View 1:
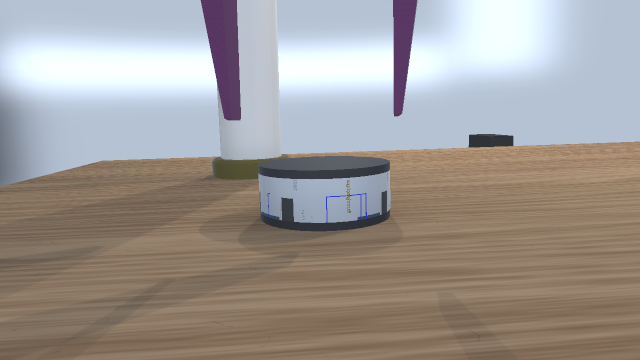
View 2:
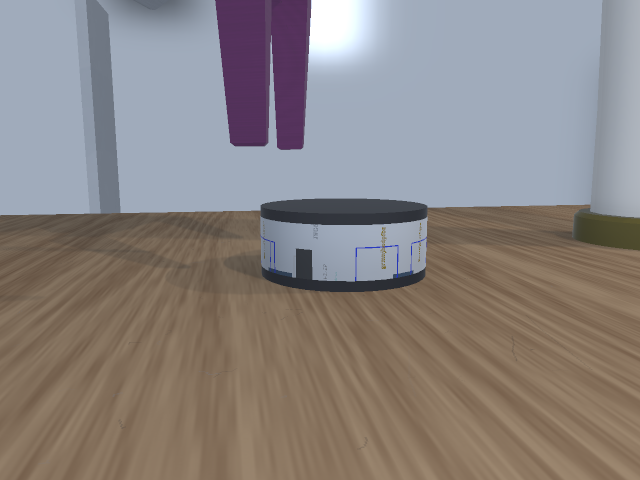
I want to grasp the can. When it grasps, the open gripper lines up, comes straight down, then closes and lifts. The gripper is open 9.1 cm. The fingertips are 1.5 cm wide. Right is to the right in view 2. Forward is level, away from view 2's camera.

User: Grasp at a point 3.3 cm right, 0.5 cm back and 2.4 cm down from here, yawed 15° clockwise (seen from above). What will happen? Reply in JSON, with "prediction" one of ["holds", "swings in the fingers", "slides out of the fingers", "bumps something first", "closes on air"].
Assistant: {"prediction": "closes on air"}
